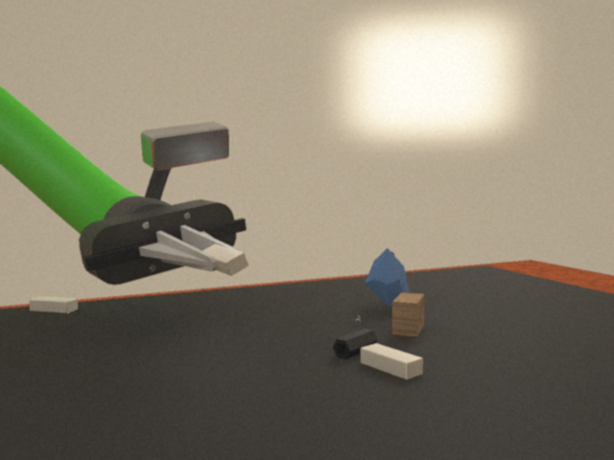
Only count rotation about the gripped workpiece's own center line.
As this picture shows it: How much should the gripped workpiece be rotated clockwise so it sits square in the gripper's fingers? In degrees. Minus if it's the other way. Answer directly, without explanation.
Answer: 13.2
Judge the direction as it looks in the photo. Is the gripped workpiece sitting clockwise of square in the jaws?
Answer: no
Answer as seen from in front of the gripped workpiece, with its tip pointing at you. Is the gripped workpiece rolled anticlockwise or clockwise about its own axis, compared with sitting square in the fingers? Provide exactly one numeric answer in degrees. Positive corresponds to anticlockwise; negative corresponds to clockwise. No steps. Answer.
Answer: 13.2
